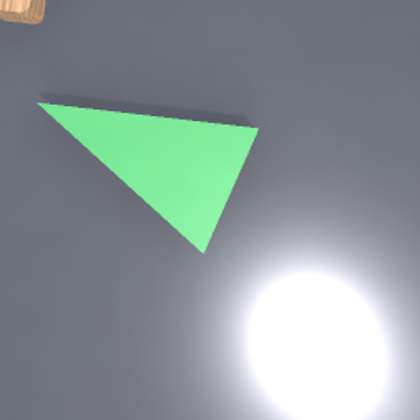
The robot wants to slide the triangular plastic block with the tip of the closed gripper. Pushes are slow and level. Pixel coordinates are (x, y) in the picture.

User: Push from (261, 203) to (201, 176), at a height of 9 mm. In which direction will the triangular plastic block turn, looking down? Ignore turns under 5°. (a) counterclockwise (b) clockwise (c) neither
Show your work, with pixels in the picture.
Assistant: In the picture, it goes mostly left.
The center of mass is at (167, 161).
The push's line passes through the center of mass.
Pushing left, through the center of mass, slides it with almost no turn.
Answer: c
